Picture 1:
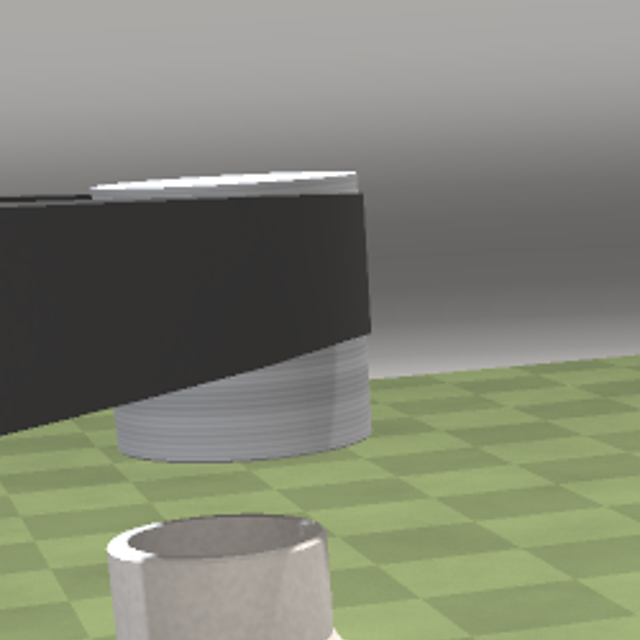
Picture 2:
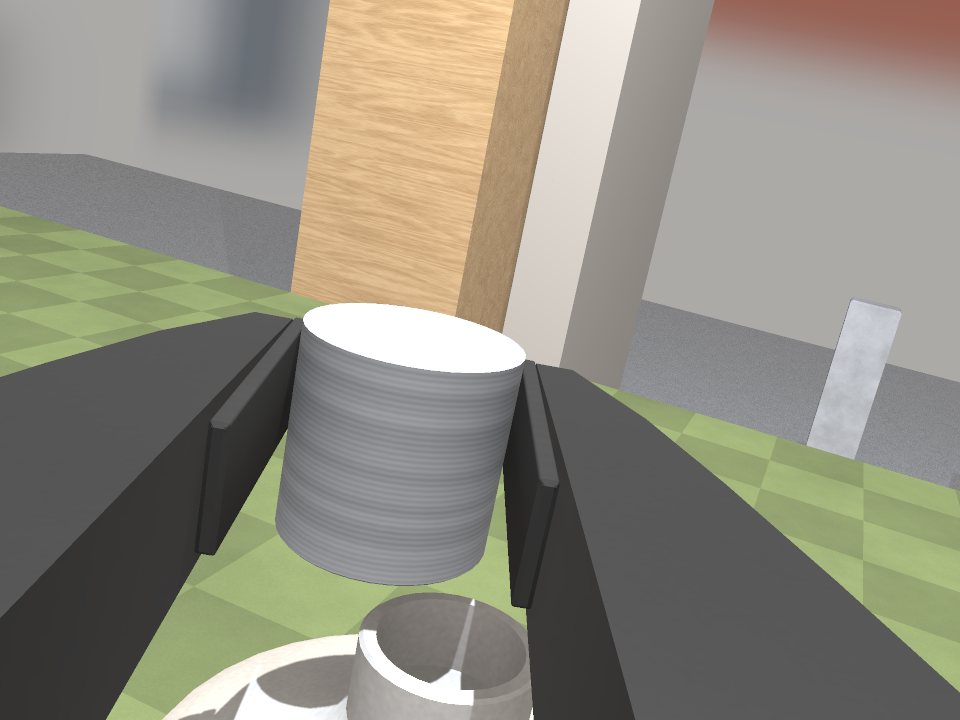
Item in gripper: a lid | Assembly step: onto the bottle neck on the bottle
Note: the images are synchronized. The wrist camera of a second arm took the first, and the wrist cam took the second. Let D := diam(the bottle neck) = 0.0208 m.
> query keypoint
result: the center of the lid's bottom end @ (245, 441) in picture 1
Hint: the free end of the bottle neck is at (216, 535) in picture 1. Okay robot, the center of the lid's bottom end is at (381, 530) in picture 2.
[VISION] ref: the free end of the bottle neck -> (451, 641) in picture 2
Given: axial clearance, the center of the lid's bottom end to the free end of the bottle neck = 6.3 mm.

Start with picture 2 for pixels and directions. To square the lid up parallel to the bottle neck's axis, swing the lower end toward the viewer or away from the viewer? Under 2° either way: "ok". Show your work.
If it were straight, the lid would be seen about 63° from end-on
It's seen about 63° from end-on
Its tail end leans 63 - 63 = 0°
Answer: ok
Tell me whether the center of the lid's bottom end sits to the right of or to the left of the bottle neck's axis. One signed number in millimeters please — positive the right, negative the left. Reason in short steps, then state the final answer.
Lower end at (381, 530), bottle neck at (451, 641)
Gap along the axis ≈ 6.3 mm
Pushed straight on, it lands at (373, 576)
Its miss has a component of 88.9 px to the left
Scale that way ≈ 8.52 px/mm
Offset = 88.9 / 8.52 = 10.4 mm
Answer: -10.4
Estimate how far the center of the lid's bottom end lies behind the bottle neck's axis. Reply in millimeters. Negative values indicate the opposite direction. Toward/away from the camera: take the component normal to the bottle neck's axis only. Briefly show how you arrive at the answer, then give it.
Picture 2: lower end at (381, 530), bottle neck at (451, 641)
Picture 1: lower end at (245, 441), bottle neck at (216, 535)
Let g be the gap along the axis, d the offset away from picture 2's camera, and s the offset to the right in picture 2
s ≈ -10.4 mm
In picture 2 it looks 10.8 mm out along the axis: 0.84 g + 0.54 d + 0.03 s = 10.8
In picture 1 it looks 3.7 mm across the axis (right is positive): 0.86 d + 0.52 s = 3.7
Solving: g = 6.4 mm, d = 10.6 mm
Answer: 10.6
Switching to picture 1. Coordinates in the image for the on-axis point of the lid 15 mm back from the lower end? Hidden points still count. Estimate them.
(233, 286)
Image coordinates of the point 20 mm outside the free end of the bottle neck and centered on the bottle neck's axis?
(197, 317)
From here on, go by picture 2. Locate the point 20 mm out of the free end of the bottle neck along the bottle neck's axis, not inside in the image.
(485, 478)
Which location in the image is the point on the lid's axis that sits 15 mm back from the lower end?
(401, 415)
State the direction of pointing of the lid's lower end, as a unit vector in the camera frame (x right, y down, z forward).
[-0.19, 0.94, 0.27]
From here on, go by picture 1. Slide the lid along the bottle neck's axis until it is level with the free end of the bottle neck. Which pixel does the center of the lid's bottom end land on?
(250, 504)
